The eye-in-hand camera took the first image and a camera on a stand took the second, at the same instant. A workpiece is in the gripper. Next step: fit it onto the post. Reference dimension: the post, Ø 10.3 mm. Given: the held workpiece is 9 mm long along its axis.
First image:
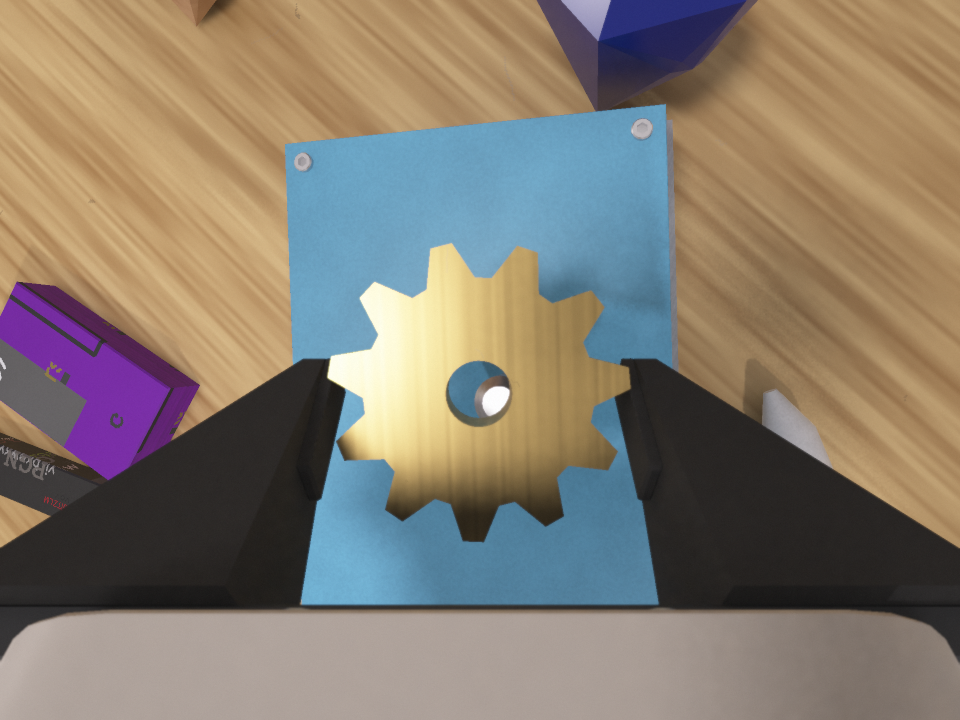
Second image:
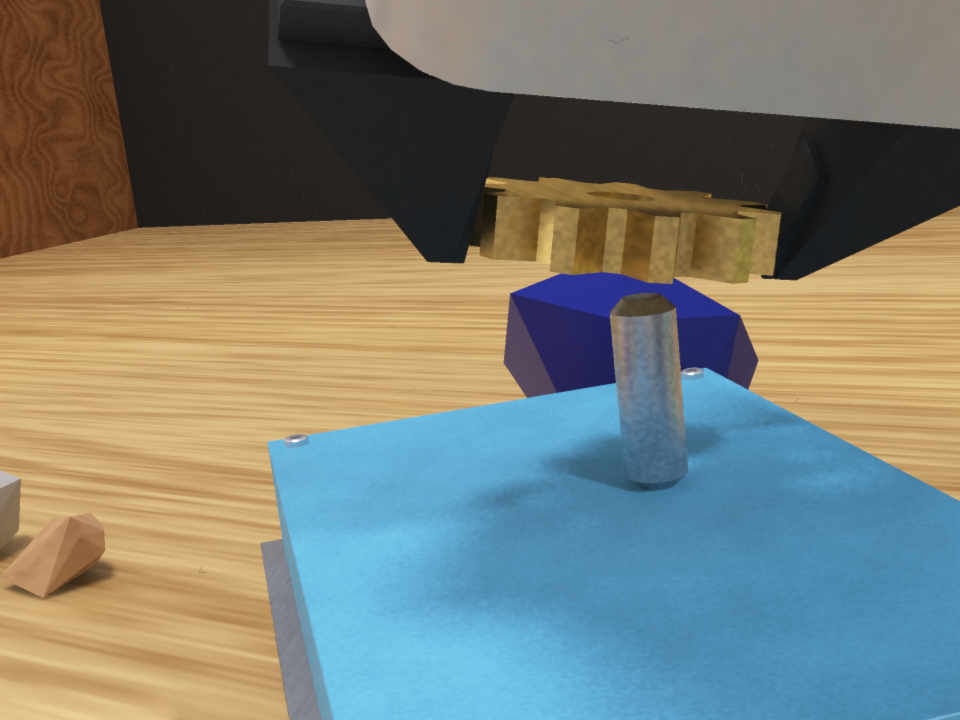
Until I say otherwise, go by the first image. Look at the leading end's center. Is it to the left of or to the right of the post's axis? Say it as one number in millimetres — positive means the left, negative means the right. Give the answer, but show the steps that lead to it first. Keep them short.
Leading end at (479, 387), post at (499, 403)
Gap along the axis ≈ 6.6 mm
Pushed straight on, it lands at (485, 385)
Its miss has a component of 13.6 px to the left
Scale that way ≈ 5.21 px/mm
Offset = 13.6 / 5.21 = 2.6 mm
So: +2.6

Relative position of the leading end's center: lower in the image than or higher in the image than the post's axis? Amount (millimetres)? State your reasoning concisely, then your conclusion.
Leading end at (479, 387), post at (499, 403)
Gap along the axis ≈ 6.6 mm
Pushed straight on, it lands at (485, 385)
Its miss has a component of 18.1 px toward the top of the picture
Scale that way ≈ 5.27 px/mm
Offset = 18.1 / 5.27 = 3.4 mm
So: Higher, 3.4 mm

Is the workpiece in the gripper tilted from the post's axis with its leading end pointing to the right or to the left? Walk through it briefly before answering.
Leading end at (479, 387)
10 mm back along its center line: (478, 394)
If it were straight, that would be at (467, 392)
The difference has a component of 11.3 px to the right
At about 6.08 px/mm, that's 11.3 / 6.08 = 1.9 mm
Its rear end leans asin(1.9 / 10) = 11° that way, so its leading end points to the left
So: Left

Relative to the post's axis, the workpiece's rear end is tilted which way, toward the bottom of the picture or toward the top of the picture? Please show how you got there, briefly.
Leading end at (479, 387)
10 mm back along its center line: (478, 394)
If it were straight, that would be at (467, 392)
The difference has a component of 2.3 px toward the bottom of the picture
At about 6.19 px/mm, that's 2.3 / 6.19 = 0.4 mm
Its rear end leans asin(0.4 / 10) = 2° that way, so its leading end points toward the top of the picture
So: Down
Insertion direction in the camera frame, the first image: [0.19, -0.02, 0.98]
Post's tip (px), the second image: (641, 296)
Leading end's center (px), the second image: (615, 255)
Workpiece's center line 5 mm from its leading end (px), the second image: (618, 223)
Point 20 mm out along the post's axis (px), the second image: (630, 169)
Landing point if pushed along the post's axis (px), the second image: (619, 295)

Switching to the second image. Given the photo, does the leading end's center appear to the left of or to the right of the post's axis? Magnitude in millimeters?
Left, 3.5 mm

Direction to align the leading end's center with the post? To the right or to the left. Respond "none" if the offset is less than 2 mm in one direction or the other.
Right

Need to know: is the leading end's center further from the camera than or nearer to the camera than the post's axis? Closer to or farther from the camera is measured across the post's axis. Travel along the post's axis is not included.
Further

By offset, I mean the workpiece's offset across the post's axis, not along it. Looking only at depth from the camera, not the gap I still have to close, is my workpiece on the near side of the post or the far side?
It's on the far side.
